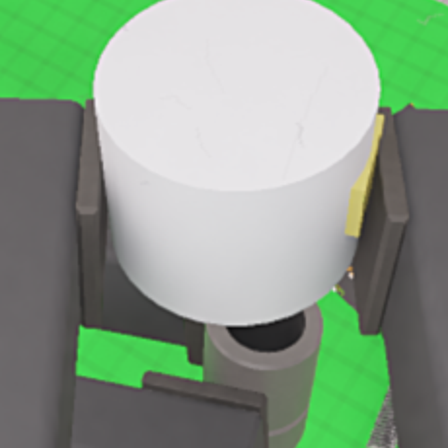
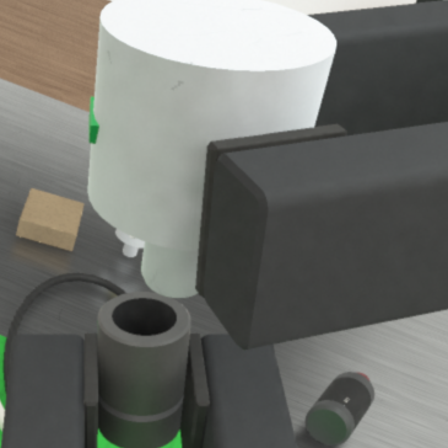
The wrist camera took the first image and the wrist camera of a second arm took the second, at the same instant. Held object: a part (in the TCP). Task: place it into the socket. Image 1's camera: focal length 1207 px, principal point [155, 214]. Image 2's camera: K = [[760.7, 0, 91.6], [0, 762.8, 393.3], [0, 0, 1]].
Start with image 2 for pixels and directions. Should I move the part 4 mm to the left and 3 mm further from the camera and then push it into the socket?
Not yet. Tilt the part's rear end 4.2° to the left, pivoting on its tip. Then make that move, and slide it straight in.

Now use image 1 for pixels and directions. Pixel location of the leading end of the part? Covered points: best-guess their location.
[233, 291]

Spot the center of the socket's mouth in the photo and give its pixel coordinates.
[264, 319]

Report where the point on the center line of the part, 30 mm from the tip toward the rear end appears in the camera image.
[235, 117]

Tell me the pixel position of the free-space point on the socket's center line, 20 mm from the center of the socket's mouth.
[278, 212]

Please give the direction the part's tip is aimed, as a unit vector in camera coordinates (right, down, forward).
[0.04, 0.62, 0.78]

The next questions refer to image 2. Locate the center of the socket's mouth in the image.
[144, 316]

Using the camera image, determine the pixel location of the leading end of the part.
[173, 280]

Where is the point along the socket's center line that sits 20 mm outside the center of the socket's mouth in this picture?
[150, 198]

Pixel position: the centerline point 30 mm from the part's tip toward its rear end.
[209, 70]

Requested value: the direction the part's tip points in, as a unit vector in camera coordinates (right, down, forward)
[-0.07, 0.73, 0.68]

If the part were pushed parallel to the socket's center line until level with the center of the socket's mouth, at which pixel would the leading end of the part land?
[169, 329]

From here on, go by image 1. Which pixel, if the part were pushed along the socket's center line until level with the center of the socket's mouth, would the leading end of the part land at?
[229, 335]

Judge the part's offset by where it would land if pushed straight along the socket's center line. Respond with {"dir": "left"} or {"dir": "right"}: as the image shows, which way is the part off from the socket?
{"dir": "left"}

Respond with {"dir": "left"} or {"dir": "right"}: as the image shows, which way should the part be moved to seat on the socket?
{"dir": "right"}

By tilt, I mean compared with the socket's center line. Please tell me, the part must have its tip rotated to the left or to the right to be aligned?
To the left.

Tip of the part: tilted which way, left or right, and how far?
2.4° to the right
